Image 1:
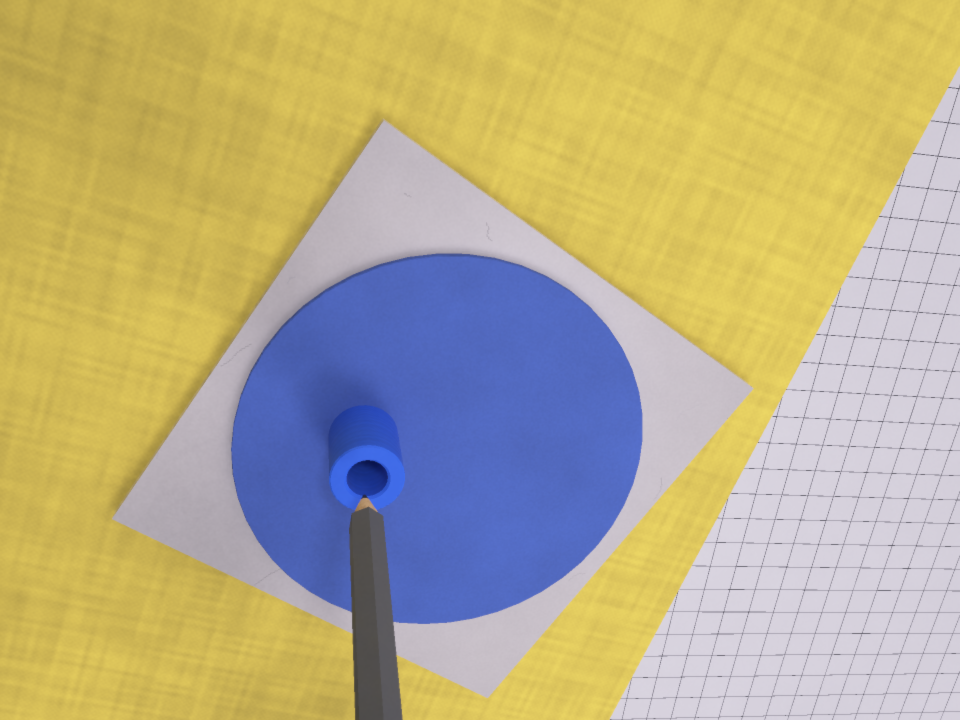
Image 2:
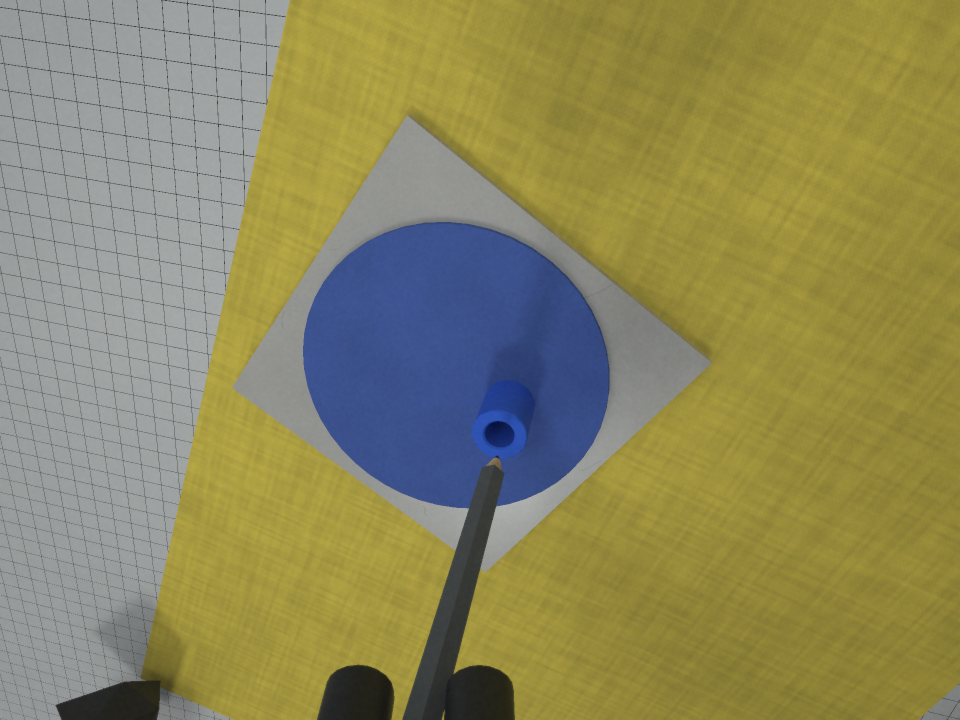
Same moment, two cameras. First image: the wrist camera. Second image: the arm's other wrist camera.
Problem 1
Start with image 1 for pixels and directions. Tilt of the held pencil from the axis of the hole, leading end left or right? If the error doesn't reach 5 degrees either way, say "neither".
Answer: neither
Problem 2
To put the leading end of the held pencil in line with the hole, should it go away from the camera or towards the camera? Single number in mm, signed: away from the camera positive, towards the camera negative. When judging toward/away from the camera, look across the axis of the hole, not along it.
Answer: 1.6
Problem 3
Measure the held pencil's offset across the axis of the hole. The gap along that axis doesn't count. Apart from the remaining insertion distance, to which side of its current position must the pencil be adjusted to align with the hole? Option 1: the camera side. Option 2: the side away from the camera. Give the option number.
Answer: 2
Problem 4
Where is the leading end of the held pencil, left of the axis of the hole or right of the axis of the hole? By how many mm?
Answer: left, 1.0 mm
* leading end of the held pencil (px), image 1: (364, 496)
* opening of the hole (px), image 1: (367, 479)
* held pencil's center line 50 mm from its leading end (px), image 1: (373, 635)
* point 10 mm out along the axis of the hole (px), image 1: (369, 500)
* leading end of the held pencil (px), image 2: (497, 456)
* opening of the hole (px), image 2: (499, 435)
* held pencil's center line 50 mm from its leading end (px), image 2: (468, 558)
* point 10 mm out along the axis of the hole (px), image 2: (494, 451)
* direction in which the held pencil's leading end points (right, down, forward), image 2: [0.17, -0.39, 0.90]
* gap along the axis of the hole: 10.5 mm
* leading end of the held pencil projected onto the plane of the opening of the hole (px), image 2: (502, 439)
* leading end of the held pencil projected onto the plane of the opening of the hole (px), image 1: (362, 474)
